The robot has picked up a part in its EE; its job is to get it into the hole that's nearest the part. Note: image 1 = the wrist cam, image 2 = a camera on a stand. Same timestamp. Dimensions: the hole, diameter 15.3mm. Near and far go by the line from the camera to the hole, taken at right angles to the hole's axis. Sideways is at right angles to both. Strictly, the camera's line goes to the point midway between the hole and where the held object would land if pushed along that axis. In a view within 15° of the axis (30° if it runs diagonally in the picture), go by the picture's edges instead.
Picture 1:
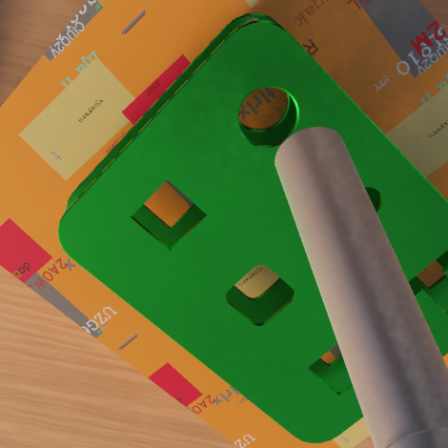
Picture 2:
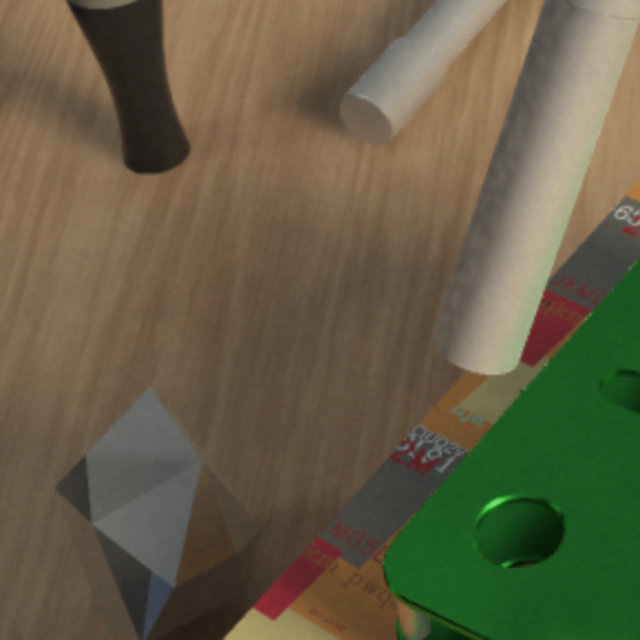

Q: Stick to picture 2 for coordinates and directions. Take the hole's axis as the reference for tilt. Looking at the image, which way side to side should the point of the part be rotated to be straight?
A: Right
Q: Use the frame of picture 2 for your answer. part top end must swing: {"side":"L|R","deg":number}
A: {"side":"L","deg":24}
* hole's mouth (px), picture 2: (519, 530)
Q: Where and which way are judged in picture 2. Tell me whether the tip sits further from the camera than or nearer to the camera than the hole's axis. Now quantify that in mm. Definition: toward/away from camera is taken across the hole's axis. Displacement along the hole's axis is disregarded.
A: further, 3 mm
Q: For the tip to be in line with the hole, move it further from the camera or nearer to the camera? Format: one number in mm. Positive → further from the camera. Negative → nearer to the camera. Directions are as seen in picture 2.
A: -3
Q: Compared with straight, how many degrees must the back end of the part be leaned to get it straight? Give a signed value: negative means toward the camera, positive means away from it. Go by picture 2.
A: -10°
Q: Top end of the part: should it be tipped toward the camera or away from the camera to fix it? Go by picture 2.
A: toward
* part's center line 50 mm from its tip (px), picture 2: (567, 79)
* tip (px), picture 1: (309, 154)
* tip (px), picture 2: (475, 347)
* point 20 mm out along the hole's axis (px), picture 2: (506, 449)
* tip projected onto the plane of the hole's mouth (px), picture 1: (281, 109)
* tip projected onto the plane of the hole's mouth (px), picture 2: (503, 517)
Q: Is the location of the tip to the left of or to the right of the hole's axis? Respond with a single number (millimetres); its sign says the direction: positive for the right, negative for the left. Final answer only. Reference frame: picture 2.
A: -2
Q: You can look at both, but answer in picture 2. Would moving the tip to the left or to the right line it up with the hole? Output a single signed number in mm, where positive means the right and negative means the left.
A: 2
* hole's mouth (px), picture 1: (267, 117)
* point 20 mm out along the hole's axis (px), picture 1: (278, 137)
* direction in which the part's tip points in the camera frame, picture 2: [-0.28, 0.87, 0.40]
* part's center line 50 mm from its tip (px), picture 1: (393, 361)
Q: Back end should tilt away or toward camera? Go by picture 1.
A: toward
